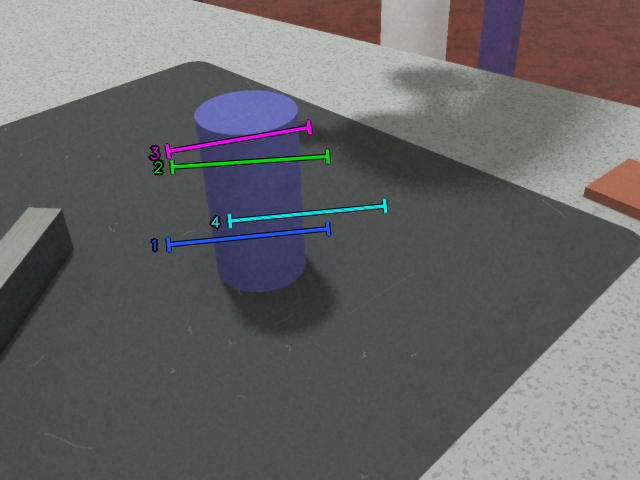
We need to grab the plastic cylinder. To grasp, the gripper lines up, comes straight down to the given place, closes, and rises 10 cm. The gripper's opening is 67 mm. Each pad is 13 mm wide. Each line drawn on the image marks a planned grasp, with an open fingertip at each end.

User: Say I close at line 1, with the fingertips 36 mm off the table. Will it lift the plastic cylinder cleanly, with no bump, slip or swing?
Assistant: No.
